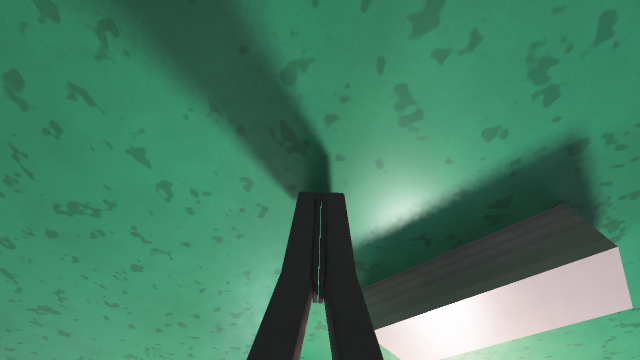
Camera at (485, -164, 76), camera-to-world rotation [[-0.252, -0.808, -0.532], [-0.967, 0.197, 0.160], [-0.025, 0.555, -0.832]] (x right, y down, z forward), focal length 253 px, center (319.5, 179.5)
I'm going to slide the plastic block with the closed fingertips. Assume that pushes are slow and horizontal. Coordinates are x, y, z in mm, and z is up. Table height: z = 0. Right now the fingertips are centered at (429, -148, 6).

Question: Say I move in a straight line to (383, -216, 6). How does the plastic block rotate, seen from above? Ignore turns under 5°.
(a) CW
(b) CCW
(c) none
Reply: a
